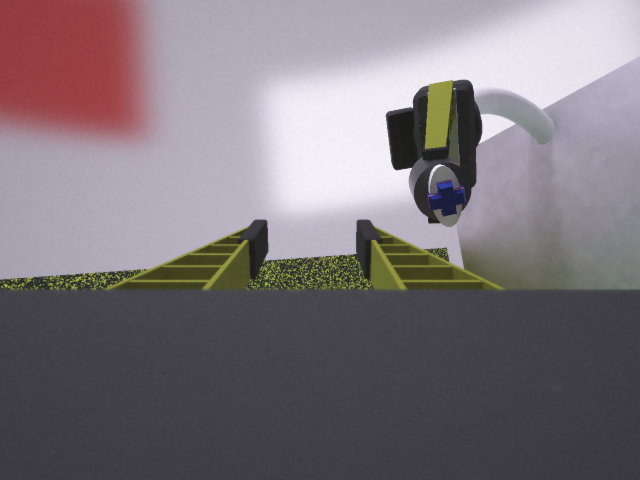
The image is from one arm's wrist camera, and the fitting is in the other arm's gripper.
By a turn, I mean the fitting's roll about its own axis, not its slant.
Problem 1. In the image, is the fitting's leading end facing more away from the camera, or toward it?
toward
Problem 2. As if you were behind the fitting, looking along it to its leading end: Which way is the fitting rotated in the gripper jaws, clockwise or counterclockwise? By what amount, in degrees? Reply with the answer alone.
clockwise, 4.9°
